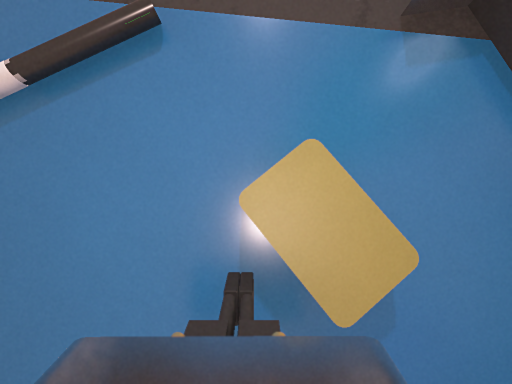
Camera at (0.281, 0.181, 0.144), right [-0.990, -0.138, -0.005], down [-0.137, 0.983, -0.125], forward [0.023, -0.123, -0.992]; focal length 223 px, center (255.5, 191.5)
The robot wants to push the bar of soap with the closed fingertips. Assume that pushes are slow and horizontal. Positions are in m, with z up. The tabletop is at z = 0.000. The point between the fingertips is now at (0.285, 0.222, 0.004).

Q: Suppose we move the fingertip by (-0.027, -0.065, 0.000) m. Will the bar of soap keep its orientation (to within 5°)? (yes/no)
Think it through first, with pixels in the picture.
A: The push goes from (240, 287) to (297, 187).
In the picture, it goes mostly up.
The center of mass is at (320, 227).
The push's line passes left of the center of mass.
Pushing up, left of the center of mass, turns it clockwise.
Answer: no

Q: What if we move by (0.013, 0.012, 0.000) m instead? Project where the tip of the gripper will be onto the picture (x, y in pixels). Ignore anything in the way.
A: (217, 305)
